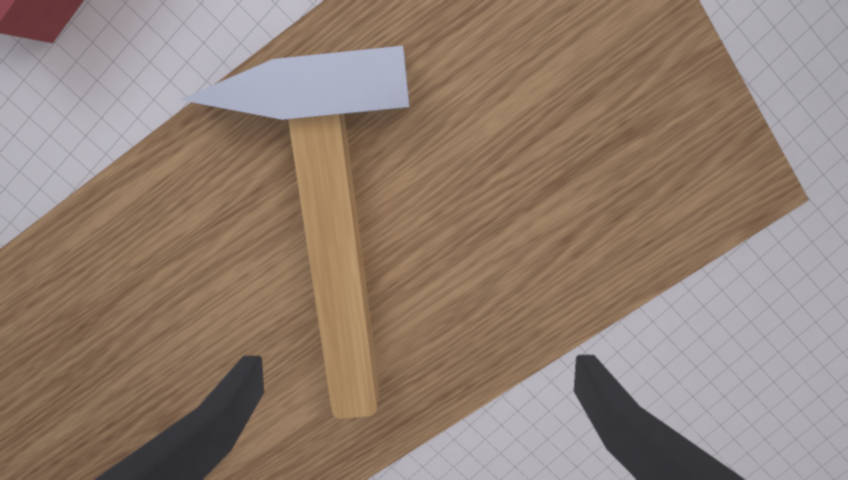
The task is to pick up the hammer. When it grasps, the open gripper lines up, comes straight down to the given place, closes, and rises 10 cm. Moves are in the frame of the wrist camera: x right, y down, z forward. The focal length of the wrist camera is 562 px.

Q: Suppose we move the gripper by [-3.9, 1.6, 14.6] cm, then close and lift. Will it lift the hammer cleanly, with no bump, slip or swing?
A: No

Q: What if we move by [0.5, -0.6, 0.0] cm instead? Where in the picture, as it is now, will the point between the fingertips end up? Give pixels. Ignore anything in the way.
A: [438, 350]

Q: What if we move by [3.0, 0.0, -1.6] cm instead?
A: [551, 392]

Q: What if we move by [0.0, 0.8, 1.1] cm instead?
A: [419, 393]
